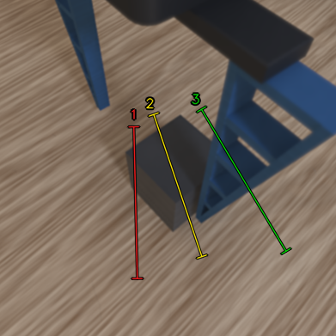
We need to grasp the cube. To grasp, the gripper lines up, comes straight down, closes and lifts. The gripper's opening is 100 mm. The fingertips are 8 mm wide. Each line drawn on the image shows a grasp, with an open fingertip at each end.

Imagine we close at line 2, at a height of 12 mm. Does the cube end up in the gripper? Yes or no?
Yes
